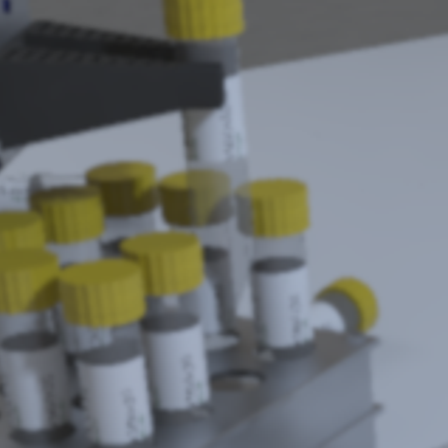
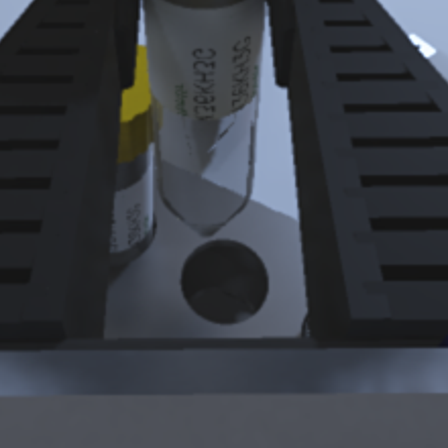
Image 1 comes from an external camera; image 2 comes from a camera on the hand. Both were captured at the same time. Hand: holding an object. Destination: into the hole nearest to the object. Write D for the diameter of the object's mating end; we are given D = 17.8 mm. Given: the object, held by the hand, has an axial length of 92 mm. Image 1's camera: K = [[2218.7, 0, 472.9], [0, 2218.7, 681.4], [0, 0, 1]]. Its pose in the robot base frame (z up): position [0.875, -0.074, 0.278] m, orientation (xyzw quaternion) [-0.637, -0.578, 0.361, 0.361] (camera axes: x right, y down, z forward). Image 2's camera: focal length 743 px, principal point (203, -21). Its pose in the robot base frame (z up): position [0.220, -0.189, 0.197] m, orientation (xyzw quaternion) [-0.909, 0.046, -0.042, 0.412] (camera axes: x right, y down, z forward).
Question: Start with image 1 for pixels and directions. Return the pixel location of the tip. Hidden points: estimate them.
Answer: (230, 307)

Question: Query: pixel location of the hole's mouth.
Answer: (233, 380)

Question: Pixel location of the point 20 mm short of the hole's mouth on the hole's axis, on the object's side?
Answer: (227, 317)

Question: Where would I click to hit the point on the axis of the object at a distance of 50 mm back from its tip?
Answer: (214, 139)

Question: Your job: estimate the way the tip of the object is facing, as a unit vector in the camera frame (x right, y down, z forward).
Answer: [0.04, 0.90, 0.44]

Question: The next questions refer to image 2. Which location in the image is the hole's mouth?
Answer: (224, 280)

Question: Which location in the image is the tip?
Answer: (205, 227)

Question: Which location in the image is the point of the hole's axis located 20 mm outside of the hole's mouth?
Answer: (230, 231)

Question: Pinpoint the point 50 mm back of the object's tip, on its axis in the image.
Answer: (204, 56)

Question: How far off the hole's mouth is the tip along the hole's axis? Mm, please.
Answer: 21.1 mm

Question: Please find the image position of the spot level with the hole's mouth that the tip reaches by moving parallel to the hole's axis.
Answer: (201, 278)

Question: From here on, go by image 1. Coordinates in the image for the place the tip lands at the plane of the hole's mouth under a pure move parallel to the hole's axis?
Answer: (236, 374)

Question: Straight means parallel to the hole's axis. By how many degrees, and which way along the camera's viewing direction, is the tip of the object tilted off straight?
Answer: 3° toward the camera

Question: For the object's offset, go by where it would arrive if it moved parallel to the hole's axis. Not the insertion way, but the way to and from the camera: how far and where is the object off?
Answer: 4.9 mm too far from the camera

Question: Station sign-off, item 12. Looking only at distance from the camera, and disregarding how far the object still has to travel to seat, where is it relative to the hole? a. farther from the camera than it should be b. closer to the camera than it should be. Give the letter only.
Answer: a

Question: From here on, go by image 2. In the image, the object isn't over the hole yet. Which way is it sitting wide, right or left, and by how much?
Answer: Left, 5.0 mm

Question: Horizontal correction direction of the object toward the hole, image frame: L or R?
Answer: R
